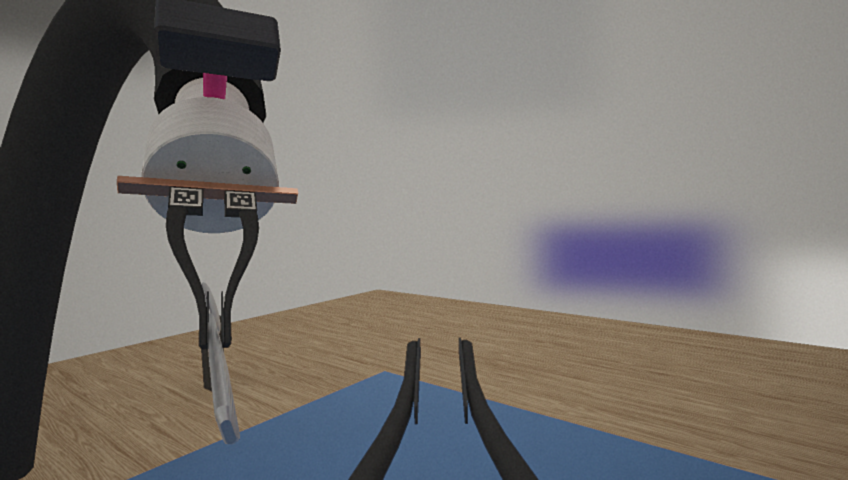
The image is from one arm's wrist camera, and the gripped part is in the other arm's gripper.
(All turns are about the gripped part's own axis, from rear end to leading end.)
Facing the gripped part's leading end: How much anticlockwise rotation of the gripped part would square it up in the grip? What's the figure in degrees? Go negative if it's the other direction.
-17.7
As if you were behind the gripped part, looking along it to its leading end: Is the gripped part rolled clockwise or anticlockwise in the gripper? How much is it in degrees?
clockwise, 17.7°
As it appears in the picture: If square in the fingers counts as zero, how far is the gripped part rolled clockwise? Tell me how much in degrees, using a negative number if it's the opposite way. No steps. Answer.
-17.7
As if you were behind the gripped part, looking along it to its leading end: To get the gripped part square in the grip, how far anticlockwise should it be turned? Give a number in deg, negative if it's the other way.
+17.7
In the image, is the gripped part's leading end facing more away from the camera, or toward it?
toward
